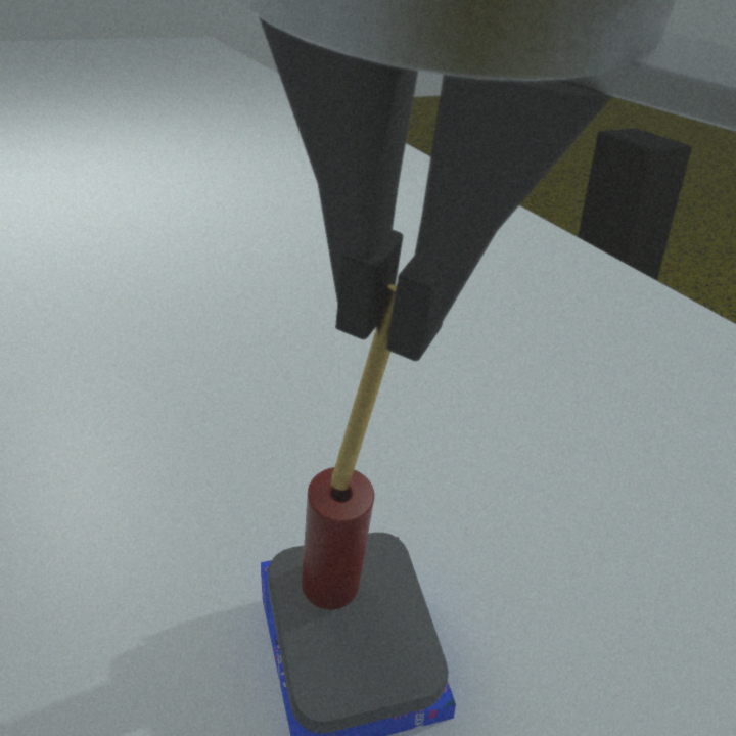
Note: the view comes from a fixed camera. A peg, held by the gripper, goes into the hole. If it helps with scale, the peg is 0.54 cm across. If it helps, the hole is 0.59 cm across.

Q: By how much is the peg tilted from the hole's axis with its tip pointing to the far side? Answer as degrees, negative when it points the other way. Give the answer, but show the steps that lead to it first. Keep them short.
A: Tip at (339, 484)
50 mm back along its center line: (388, 322)
If it were straight, that would be at (354, 355)
The difference has a component of 47.8 px to the far side
At about 2.76 px/mm, that's 47.8 / 2.76 = 17.3 mm
Its tail end leans asin(17.3 / 50) = 20° that way, so its tip points to the near side
Final answer: -20

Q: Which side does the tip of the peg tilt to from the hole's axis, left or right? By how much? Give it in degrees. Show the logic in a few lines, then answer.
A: Tip at (339, 484)
50 mm back along its center line: (388, 322)
If it were straight, that would be at (354, 355)
The difference has a component of 31.1 px right
At about 4.12 px/mm, that's 31.1 / 4.12 = 7.5 mm
Its tail end leans asin(7.5 / 50) = 9° that way, so its tip points left
Final answer: 9° left

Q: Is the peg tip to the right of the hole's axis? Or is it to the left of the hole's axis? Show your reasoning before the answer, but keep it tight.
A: Tip at (339, 484), hole at (341, 492)
Gap along the axis ≈ 2.5 mm
Pushed straight in, it lands at (338, 489)
Its miss has a component of 2.7 px left
Scale that way ≈ 3.54 px/mm
Offset = 2.7 / 3.54 = 0.8 mm
Final answer: left

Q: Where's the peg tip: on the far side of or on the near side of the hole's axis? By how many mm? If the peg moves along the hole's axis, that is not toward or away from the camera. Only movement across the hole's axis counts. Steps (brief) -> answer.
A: Tip at (339, 484), hole at (341, 492)
Gap along the axis ≈ 2.5 mm
Pushed straight in, it lands at (338, 489)
Its miss has a component of 3.1 px to the far side
Scale that way ≈ 2.91 px/mm
Offset = 3.1 / 2.91 = 1.1 mm
Final answer: 1.1 mm to the far side
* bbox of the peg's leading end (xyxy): [330, 478, 348, 490]
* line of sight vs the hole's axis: 36°
